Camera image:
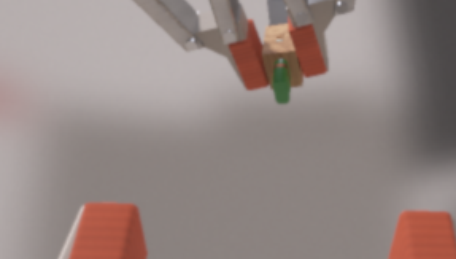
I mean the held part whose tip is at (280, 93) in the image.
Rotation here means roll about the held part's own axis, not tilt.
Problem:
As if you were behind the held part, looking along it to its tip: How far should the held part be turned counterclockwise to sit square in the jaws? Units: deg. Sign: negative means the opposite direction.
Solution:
-6

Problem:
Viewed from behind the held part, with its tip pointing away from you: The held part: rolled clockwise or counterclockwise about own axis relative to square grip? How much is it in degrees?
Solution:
Counterclockwise, 6°
